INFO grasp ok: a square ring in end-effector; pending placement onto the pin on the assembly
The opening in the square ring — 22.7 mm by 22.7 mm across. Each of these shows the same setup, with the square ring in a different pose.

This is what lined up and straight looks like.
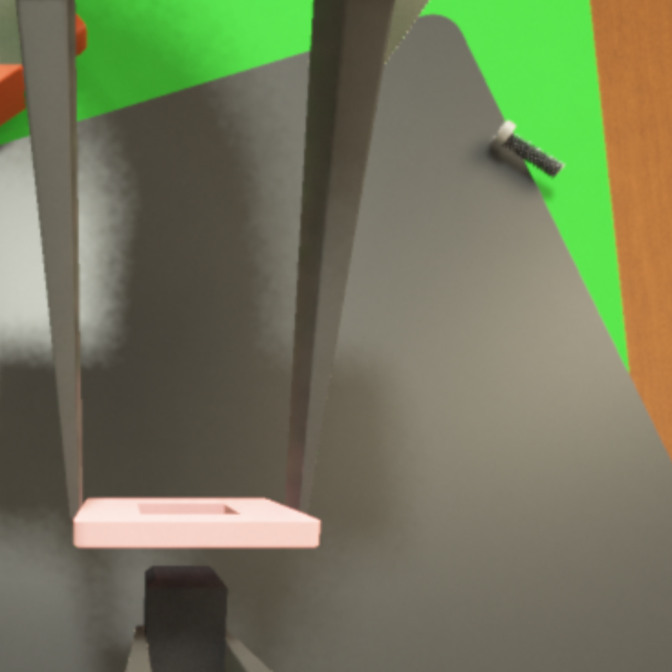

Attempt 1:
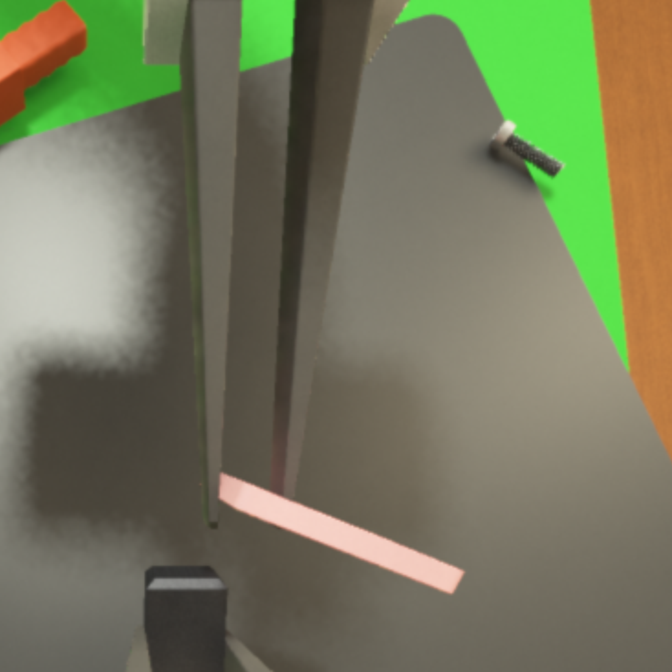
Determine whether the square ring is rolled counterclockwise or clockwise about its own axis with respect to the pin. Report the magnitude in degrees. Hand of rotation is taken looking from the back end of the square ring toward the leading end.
1.4 degrees counterclockwise
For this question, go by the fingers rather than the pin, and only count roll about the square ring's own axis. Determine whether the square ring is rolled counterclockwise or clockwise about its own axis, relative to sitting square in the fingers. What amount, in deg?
1.2 degrees counterclockwise
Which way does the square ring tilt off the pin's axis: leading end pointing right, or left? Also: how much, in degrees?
20.9 degrees left
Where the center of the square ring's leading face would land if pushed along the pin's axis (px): (305, 572)

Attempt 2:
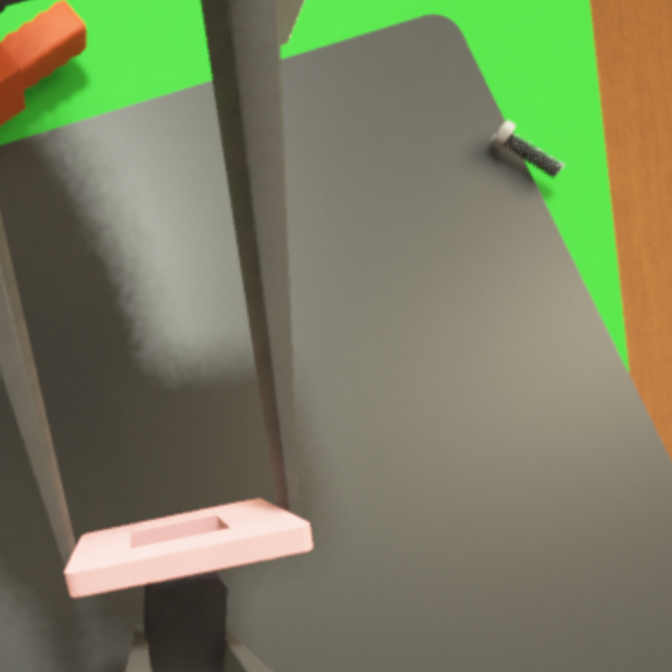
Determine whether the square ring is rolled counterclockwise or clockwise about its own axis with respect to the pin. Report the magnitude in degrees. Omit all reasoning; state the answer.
0.8 degrees clockwise
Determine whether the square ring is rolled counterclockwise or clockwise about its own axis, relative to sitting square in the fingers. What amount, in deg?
0.0 degrees
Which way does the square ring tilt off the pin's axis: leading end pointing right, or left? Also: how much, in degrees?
11.7 degrees right
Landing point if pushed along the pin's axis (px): (180, 573)

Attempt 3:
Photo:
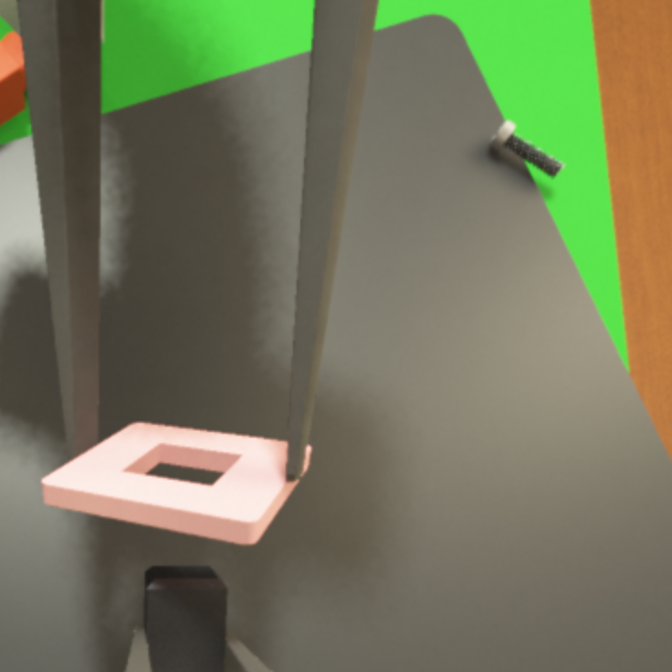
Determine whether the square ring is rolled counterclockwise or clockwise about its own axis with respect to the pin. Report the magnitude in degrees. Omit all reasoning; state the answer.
27.2 degrees clockwise
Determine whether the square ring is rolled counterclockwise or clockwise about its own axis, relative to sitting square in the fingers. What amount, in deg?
4.1 degrees clockwise
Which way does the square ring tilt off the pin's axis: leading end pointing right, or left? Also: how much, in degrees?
0.8 degrees left
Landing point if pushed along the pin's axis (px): (180, 568)

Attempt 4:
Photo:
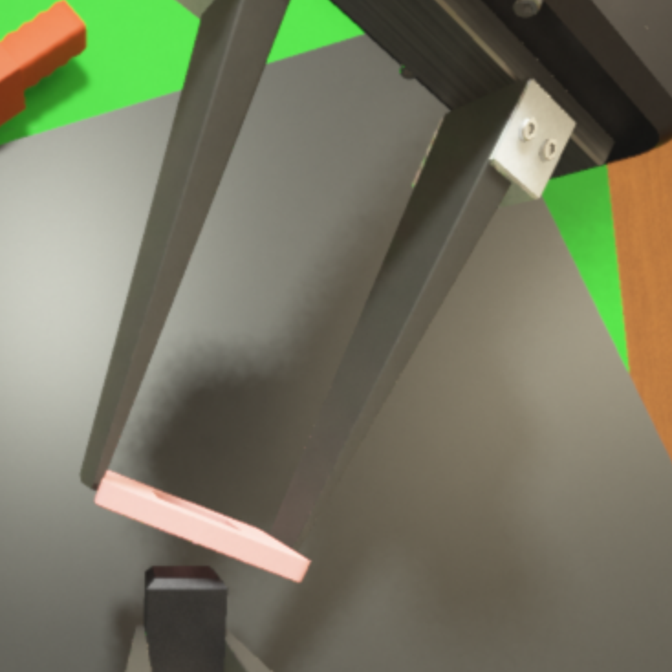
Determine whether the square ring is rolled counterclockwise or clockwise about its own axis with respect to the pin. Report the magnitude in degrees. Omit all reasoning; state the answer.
0.8 degrees counterclockwise
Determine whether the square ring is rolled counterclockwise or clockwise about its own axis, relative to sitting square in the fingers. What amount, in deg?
19.5 degrees clockwise
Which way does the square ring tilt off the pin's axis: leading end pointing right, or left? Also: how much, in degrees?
21.0 degrees left
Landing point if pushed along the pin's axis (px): (185, 563)

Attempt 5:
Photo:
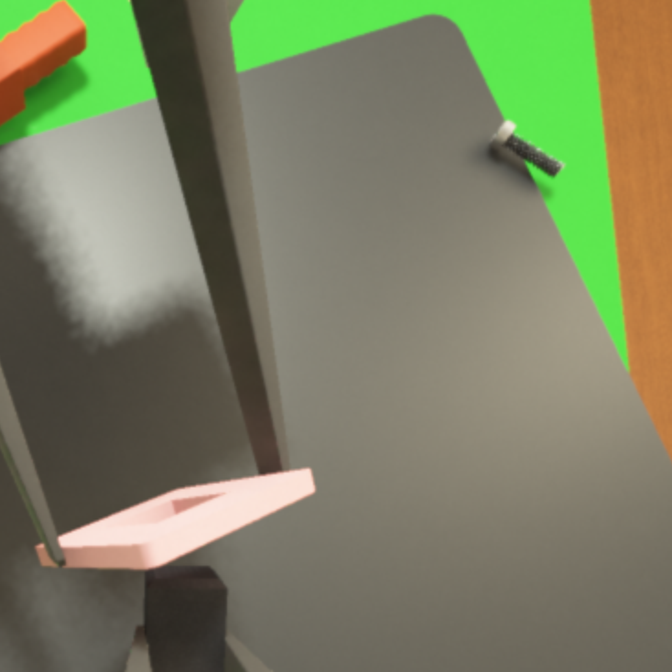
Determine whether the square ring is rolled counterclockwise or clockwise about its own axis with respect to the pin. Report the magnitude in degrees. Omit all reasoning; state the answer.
34.4 degrees counterclockwise
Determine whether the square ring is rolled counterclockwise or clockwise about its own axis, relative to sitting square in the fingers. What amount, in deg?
18.2 degrees counterclockwise
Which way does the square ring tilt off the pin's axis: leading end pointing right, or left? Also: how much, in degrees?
17.2 degrees right
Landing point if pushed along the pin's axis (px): (169, 571)
